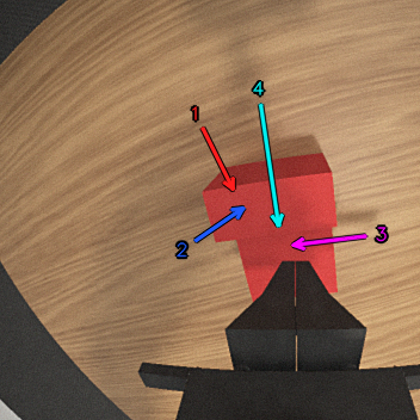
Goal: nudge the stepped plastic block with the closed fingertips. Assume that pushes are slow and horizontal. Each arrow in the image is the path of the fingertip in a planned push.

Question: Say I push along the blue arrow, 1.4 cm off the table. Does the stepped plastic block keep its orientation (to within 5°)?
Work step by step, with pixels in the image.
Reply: The push goes from [195, 240] to [242, 208].
In the image, it goes mostly right.
The center of mass is at [279, 217].
The push's line passes above the center of mass.
Pushing right, above the center of mass, turns it clockwise.
Answer: No.
